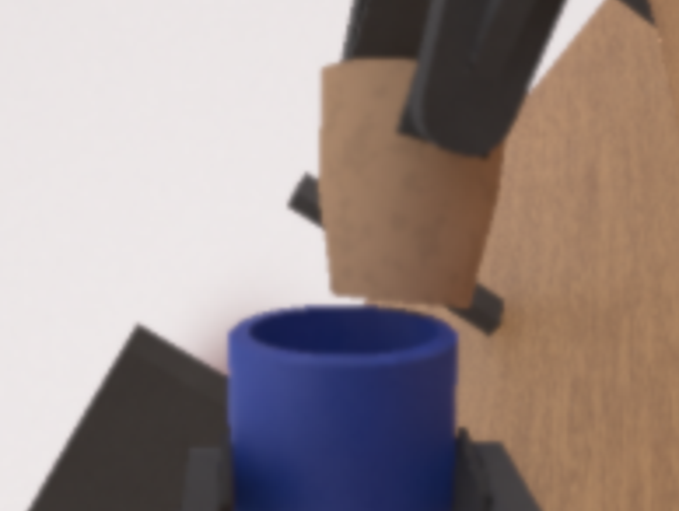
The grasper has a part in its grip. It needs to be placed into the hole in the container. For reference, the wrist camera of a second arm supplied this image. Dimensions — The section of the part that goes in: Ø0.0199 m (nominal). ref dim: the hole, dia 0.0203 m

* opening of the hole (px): (343, 329)
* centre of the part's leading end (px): (399, 300)
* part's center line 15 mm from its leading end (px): (410, 165)
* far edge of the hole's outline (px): (345, 307)
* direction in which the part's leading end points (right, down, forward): [-0.07, 0.98, 0.18]
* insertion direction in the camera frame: [0.01, 0.93, 0.36]

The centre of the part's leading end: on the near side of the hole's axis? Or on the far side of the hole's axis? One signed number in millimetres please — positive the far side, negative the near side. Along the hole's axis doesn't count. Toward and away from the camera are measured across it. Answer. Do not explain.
5.8

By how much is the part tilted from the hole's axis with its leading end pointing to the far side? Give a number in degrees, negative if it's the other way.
-11

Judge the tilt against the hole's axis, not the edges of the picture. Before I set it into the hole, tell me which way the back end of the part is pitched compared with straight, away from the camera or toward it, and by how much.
Away from the camera by 11°
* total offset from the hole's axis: 8.4 mm
